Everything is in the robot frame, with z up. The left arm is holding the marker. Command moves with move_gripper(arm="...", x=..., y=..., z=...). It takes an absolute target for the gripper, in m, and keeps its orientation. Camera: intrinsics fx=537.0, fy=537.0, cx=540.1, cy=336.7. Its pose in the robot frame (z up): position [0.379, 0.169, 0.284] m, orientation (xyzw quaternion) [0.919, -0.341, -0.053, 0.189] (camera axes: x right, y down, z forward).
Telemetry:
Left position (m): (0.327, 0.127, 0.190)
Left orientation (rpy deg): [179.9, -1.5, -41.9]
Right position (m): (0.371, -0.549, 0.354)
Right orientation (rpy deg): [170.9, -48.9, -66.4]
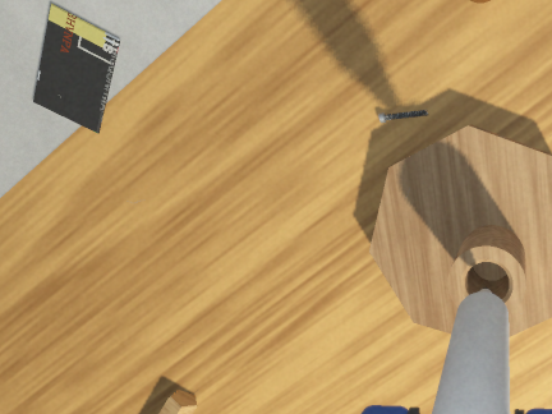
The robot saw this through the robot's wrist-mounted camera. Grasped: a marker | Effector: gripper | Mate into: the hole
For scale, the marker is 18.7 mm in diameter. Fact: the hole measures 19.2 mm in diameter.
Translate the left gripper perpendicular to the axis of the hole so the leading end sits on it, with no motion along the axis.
move_gripper(arm="left", x=0.327, y=0.127, z=0.190)
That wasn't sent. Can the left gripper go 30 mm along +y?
move_gripper(arm="left", x=0.327, y=0.157, z=0.190)
